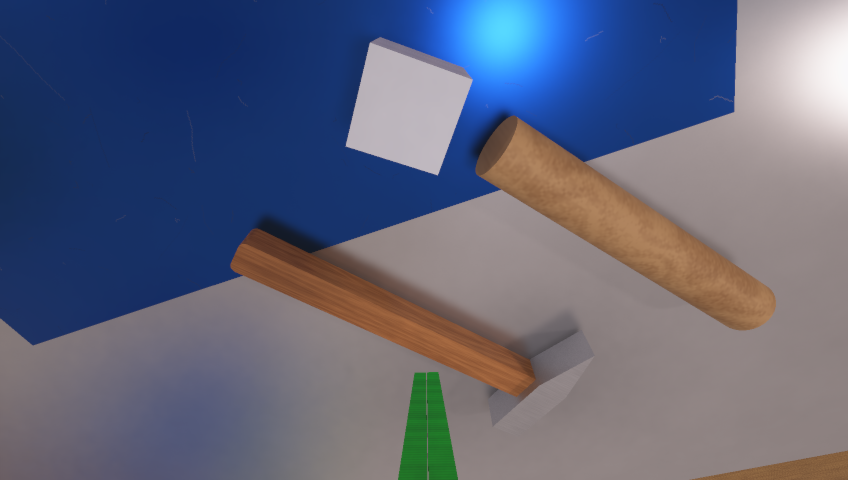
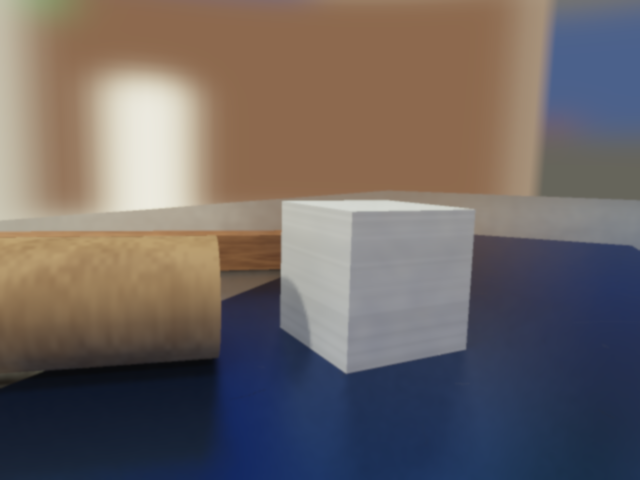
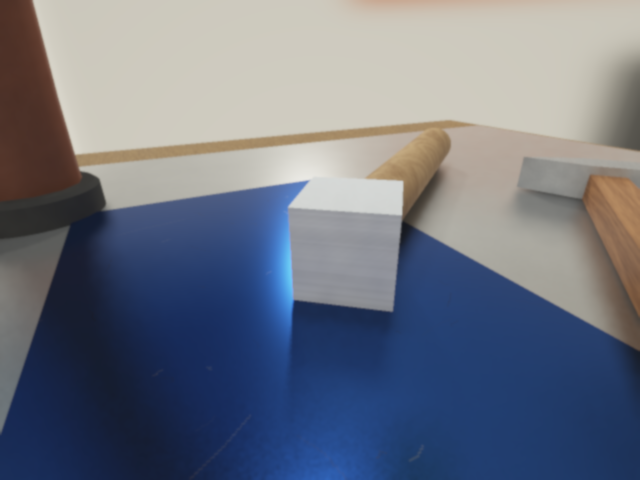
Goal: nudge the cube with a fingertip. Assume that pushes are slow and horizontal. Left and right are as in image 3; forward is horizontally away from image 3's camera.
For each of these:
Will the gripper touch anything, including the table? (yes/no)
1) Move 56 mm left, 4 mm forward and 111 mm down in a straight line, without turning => yes
